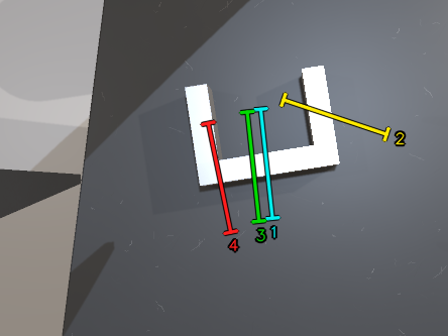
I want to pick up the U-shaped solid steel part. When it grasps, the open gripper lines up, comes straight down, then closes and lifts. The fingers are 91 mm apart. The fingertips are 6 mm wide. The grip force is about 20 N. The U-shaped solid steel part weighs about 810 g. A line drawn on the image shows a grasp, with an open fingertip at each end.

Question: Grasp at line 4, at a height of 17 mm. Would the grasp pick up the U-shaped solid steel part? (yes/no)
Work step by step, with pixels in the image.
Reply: Open fingertips: (208, 123) and (230, 232)
Way in: a finger hits the U-shaped solid steel part at (203, 122).
Answer: no
